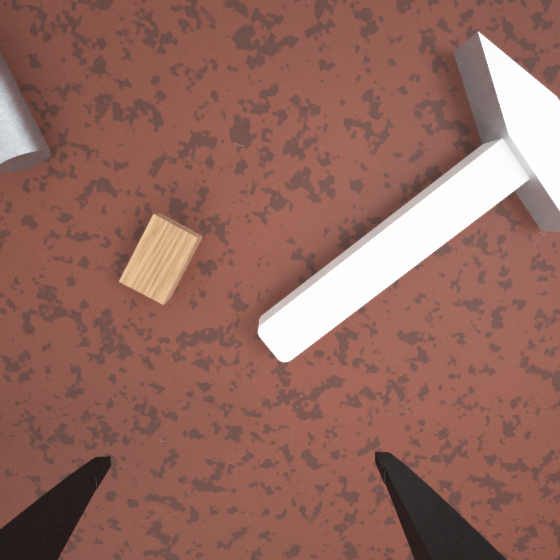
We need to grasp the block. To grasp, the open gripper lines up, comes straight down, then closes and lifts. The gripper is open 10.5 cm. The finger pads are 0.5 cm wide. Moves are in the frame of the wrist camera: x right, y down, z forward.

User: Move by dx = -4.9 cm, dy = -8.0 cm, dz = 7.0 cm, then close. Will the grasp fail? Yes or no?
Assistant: No
